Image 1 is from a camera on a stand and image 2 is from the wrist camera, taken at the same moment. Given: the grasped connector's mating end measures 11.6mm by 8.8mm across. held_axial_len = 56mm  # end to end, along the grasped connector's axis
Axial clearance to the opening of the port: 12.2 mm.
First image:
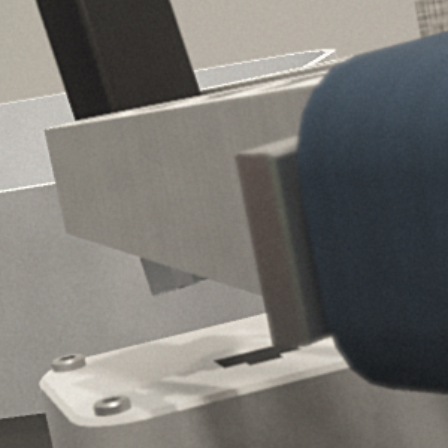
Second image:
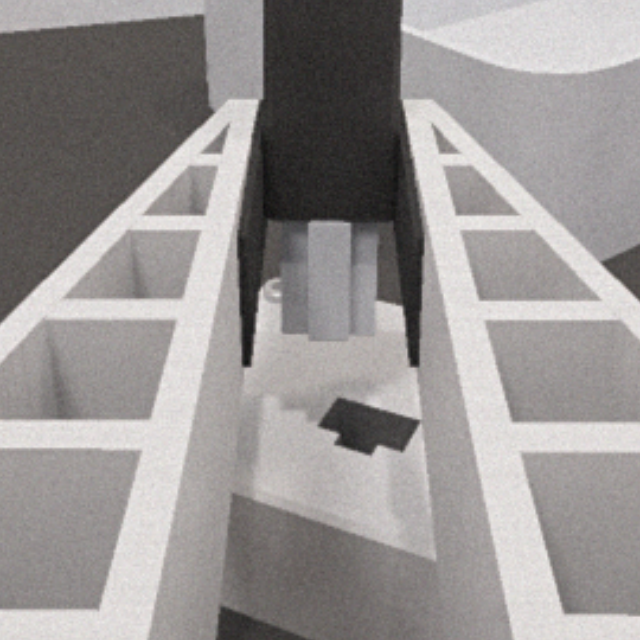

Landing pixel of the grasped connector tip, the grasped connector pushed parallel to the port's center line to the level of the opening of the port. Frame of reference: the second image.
x=328, y=403
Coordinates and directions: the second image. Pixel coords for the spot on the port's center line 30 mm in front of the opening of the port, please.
x=372, y=215
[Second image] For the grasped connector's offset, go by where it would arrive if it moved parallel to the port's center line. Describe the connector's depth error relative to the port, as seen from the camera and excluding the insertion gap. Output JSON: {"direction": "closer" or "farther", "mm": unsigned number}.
{"direction": "farther", "mm": 3.9}
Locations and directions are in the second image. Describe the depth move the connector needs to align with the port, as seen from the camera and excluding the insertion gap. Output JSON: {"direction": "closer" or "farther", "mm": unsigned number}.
{"direction": "closer", "mm": 3.9}
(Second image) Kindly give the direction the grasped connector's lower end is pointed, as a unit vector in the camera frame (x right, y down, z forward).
[-0.01, 0.98, 0.22]
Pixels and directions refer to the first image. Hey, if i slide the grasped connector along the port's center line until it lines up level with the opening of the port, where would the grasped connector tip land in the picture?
x=212, y=363
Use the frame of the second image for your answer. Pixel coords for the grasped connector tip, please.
x=328, y=325
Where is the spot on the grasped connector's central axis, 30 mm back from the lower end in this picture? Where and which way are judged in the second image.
x=331, y=89
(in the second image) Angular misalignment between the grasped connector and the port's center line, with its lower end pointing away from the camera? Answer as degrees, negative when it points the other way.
-13
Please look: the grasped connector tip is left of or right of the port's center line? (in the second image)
left
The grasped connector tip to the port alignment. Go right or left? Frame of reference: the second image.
right
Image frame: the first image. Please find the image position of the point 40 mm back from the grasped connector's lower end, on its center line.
x=109, y=21
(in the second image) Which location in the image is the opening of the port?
x=369, y=423
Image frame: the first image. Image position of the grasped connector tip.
x=196, y=283
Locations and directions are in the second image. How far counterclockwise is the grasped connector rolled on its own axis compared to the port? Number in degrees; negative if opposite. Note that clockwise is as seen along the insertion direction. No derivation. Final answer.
24
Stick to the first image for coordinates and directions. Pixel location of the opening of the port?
x=256, y=354
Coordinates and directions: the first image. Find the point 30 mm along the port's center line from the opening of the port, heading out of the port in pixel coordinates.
x=217, y=154
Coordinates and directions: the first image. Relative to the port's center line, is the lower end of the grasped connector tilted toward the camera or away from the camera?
toward
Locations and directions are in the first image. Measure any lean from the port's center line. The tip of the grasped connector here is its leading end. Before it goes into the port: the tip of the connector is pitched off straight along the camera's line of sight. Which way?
Toward the lens
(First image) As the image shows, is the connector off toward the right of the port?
No
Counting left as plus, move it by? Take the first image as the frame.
-6.6 mm
